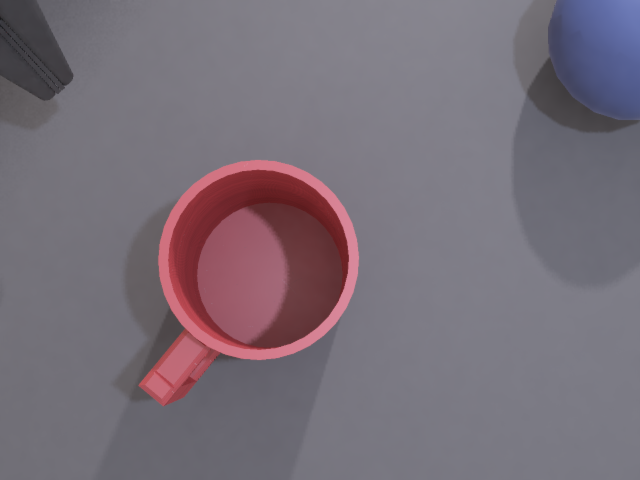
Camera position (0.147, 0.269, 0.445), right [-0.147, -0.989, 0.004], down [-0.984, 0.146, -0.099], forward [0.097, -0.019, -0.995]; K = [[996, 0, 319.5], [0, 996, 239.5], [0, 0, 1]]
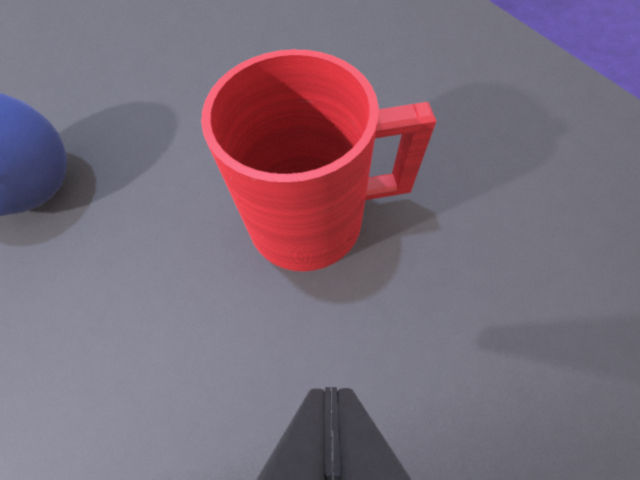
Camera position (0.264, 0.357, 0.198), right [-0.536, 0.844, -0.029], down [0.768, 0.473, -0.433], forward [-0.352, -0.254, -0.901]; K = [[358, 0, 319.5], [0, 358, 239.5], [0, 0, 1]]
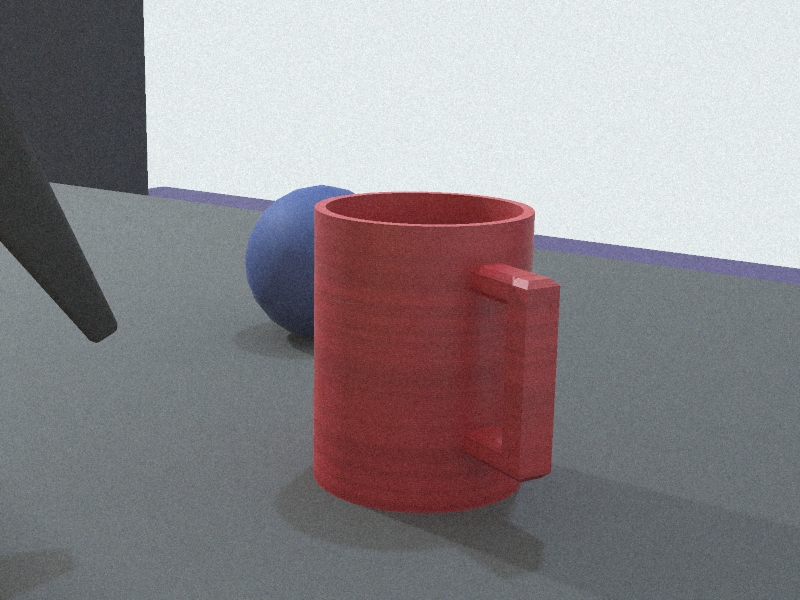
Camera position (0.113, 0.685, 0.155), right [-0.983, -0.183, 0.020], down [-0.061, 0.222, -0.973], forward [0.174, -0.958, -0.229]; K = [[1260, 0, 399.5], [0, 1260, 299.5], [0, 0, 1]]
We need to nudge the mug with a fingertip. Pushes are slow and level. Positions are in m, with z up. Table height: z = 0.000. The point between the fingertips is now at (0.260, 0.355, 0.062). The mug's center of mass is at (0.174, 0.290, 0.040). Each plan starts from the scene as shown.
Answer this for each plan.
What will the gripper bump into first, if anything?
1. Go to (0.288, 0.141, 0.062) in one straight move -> Nothing
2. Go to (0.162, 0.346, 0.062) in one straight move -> Nothing
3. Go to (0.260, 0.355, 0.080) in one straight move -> Nothing
